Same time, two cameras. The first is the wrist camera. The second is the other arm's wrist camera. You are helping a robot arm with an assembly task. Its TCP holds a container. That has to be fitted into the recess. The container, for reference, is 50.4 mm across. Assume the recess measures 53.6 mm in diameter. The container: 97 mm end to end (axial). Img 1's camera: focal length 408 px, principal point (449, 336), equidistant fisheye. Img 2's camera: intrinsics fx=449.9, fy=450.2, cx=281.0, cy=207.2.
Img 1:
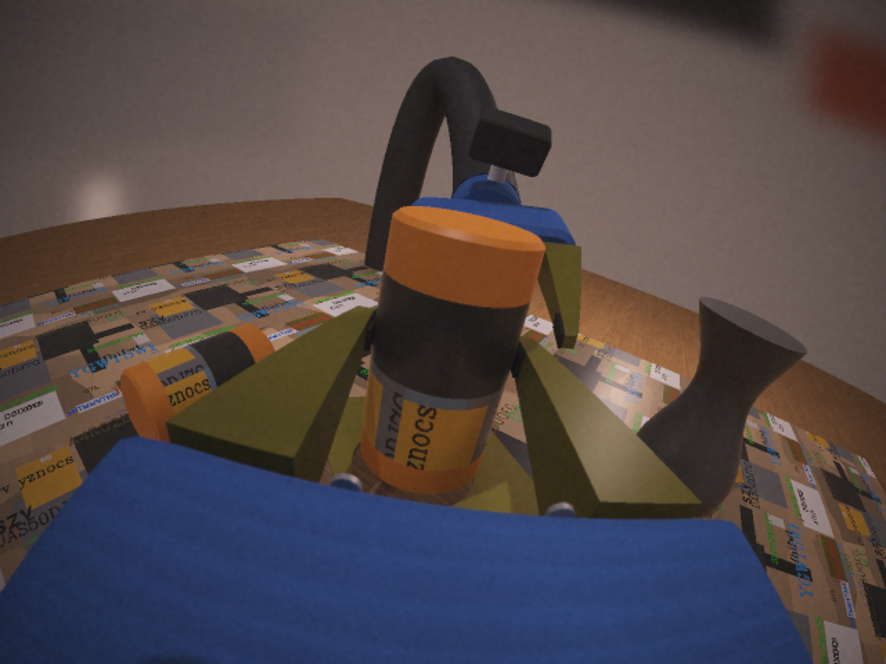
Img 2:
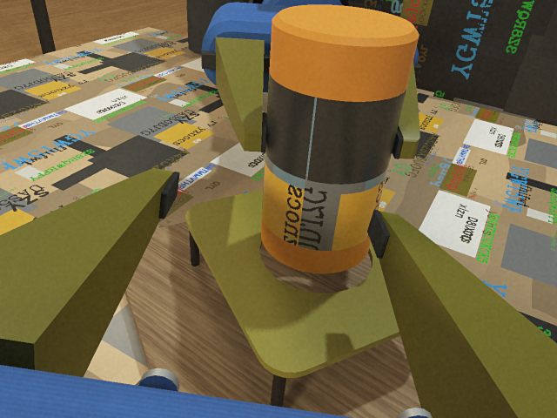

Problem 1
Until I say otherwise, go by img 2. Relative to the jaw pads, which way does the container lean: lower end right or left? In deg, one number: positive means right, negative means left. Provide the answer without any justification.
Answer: 0

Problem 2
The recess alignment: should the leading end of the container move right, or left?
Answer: Right

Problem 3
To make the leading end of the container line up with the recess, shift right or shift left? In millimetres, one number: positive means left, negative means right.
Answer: -1.6
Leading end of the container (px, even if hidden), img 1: (419, 453)
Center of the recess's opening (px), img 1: (413, 465)
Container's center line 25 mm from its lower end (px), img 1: (430, 406)
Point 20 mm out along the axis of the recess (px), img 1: (420, 429)
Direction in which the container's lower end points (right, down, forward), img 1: [-0.20, 0.89, 0.41]
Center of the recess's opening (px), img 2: (316, 251)
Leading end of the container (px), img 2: (314, 239)
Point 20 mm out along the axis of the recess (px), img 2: (321, 217)
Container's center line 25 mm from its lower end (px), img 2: (321, 194)
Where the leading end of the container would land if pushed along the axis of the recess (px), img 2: (312, 251)
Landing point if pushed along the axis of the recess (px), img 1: (417, 466)
